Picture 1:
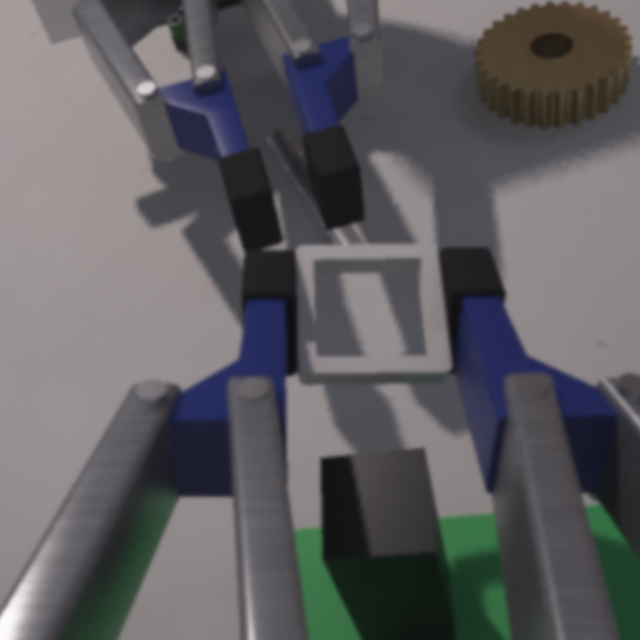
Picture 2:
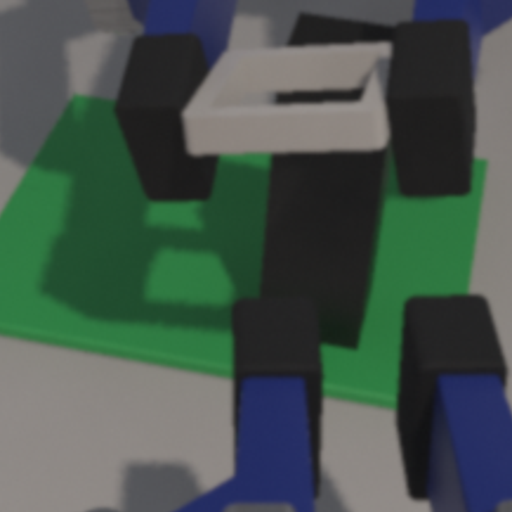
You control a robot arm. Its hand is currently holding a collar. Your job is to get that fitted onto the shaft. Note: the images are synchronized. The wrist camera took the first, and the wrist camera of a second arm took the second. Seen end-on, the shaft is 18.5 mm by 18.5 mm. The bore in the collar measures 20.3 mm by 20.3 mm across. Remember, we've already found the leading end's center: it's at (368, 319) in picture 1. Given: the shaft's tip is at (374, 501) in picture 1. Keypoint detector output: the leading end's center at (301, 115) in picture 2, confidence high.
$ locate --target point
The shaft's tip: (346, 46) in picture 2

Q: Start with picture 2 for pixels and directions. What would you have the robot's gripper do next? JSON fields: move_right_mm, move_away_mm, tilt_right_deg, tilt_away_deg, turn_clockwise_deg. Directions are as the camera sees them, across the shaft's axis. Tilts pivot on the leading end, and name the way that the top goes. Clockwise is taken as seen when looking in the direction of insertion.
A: {"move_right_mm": 5.5, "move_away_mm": 33.0, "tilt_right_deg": 11, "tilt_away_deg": -10, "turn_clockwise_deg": 0}
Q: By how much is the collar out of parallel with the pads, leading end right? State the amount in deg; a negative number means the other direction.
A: 0
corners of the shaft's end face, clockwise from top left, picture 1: (319, 457), (424, 447), (436, 551), (321, 560)
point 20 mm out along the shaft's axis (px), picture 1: (356, 445)
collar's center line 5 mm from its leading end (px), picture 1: (370, 306)
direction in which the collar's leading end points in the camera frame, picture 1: [0.02, 0.52, 0.85]
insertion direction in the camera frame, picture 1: [0.22, 0.62, 0.75]
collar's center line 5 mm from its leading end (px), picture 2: (298, 81)
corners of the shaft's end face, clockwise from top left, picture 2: (299, 11), (410, 28), (396, 82), (278, 64)
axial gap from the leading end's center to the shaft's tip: 6.2 mm
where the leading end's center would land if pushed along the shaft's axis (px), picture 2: (297, 153)
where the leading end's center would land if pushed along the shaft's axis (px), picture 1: (372, 338)
